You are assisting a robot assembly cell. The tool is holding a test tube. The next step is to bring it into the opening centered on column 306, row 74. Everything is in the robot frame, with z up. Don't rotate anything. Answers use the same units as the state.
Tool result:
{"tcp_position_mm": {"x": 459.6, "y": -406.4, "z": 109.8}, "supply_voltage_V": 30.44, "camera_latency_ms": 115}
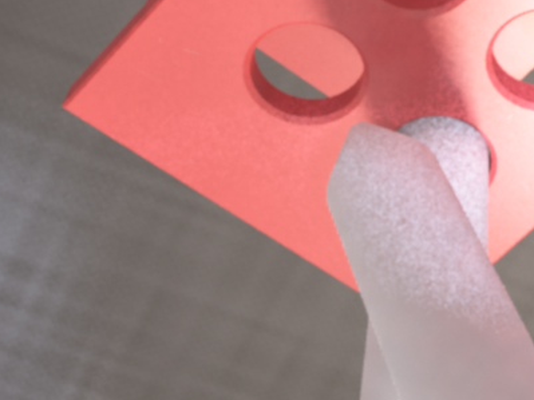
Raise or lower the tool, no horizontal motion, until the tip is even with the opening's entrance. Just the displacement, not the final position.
{"x": 0.0, "y": 0.0, "z": -8.0}
